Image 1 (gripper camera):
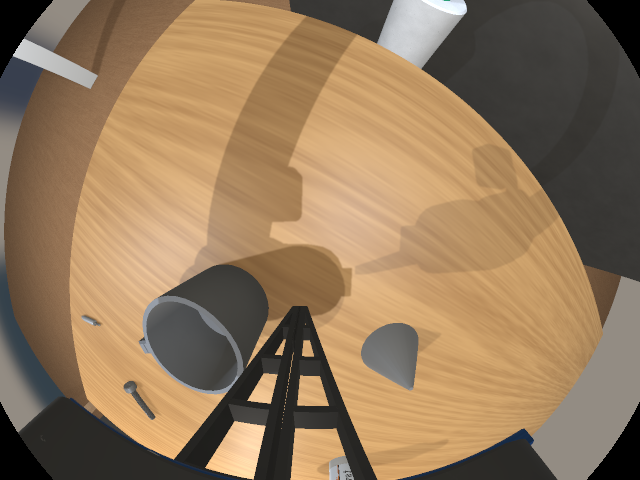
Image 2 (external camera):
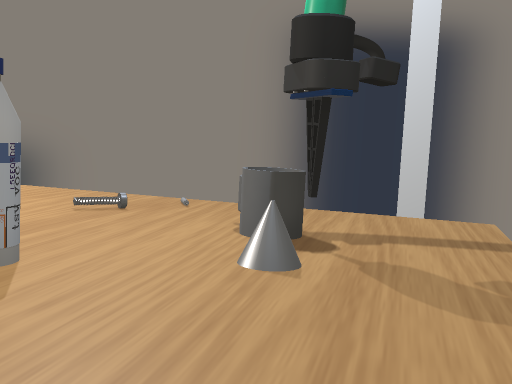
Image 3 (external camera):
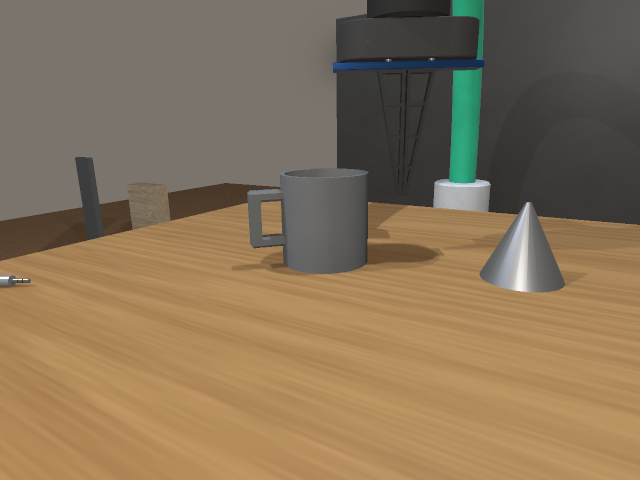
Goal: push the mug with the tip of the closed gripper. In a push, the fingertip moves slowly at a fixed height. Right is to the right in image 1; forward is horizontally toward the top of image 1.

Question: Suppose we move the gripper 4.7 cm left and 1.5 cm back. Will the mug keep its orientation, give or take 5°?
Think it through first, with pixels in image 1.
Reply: The push goes from (300, 311) to (230, 327).
In image 1, it goes mostly left.
The center of mass is at (208, 321). Projected to the push's height, it's at (196, 334).
The push's line passes through the center of mass.
Pushing left, through the center of mass, slides it with almost no turn.
Answer: Yes

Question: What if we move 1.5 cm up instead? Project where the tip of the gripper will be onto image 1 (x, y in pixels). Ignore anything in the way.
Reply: (298, 322)

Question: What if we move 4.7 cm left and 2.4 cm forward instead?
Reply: (223, 271)

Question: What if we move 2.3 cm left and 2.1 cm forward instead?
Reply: (260, 277)

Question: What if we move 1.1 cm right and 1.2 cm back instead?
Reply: (317, 327)

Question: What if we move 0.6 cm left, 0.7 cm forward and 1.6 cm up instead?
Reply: (285, 313)

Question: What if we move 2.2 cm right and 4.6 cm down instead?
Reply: (332, 285)

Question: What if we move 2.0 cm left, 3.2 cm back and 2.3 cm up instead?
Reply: (265, 374)
